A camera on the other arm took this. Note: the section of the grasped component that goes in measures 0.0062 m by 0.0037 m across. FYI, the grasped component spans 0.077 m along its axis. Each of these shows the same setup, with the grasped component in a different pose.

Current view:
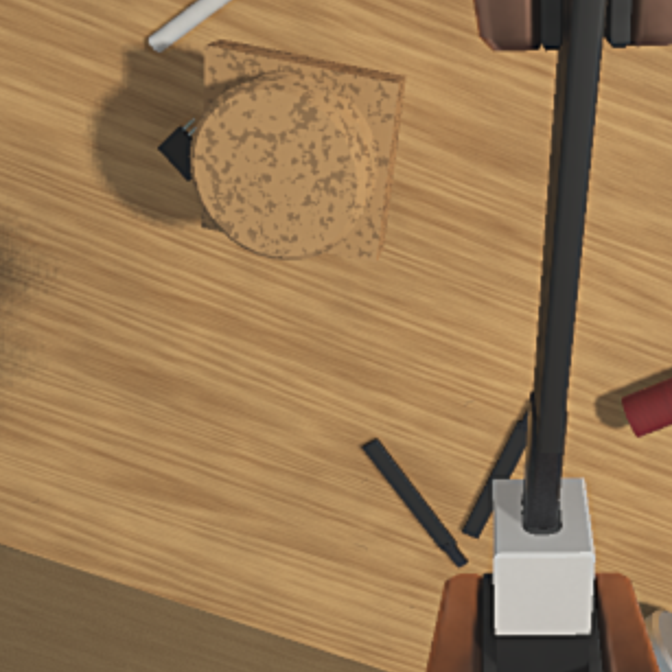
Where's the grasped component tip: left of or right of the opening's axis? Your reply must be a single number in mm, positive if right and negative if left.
0
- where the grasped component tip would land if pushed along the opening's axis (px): (539, 513)

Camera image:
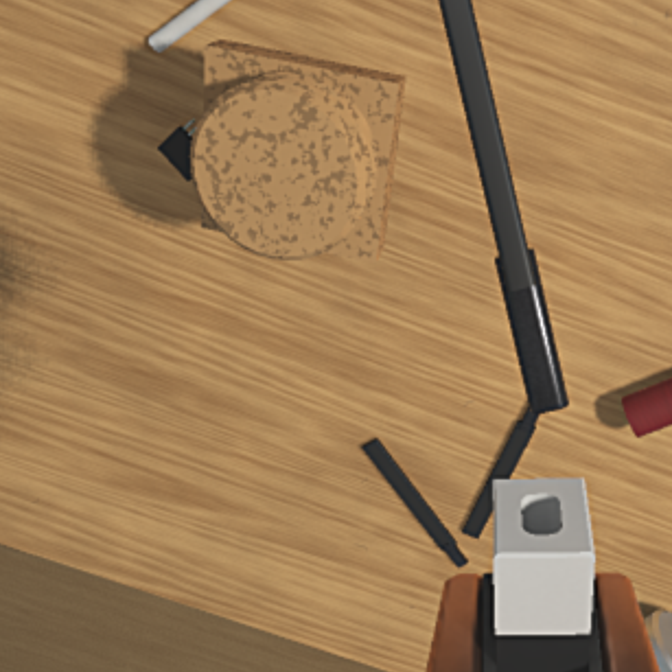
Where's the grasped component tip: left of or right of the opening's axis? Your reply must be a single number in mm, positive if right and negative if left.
1
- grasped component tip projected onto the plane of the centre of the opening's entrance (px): (546, 552)

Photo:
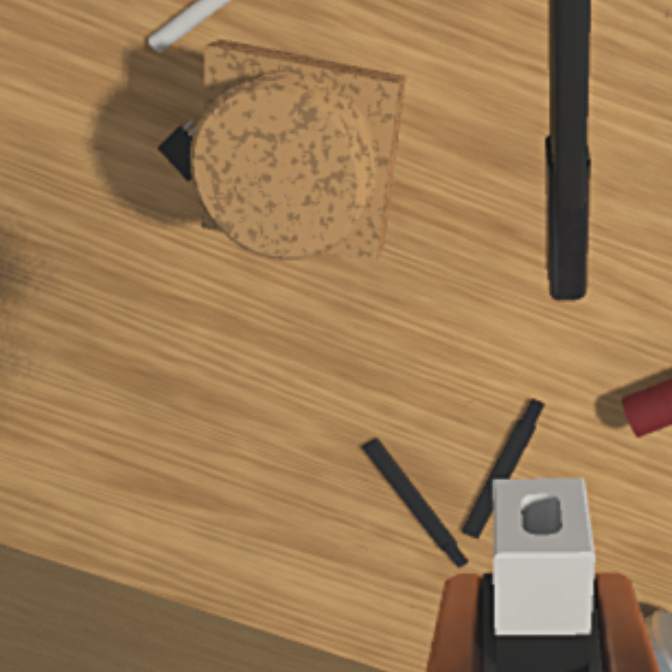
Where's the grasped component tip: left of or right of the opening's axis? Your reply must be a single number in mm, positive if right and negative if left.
2
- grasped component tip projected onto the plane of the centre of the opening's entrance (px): (559, 491)

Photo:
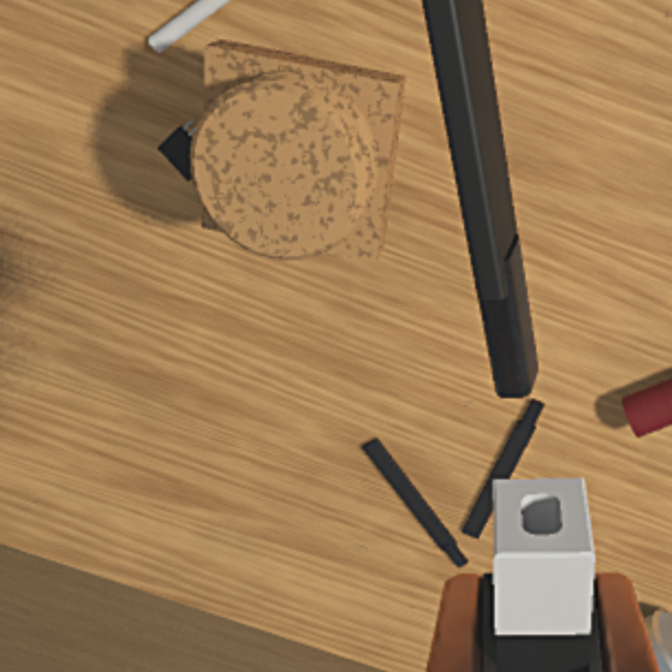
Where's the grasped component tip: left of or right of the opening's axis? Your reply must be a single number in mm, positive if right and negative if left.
-3
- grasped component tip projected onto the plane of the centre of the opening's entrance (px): (518, 521)
